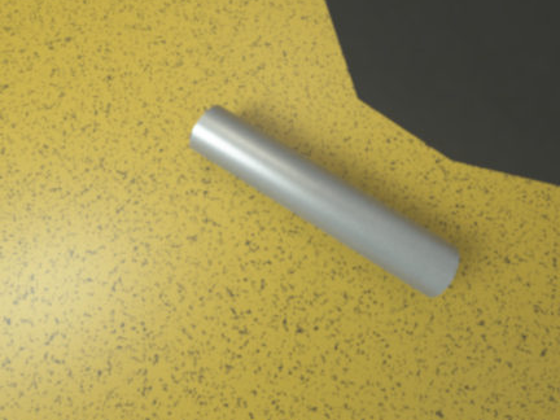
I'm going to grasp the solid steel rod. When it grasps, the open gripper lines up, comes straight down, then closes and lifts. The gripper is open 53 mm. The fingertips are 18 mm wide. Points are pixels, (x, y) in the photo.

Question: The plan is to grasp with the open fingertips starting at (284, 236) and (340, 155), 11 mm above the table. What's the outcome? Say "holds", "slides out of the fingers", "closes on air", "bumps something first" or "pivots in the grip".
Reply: holds
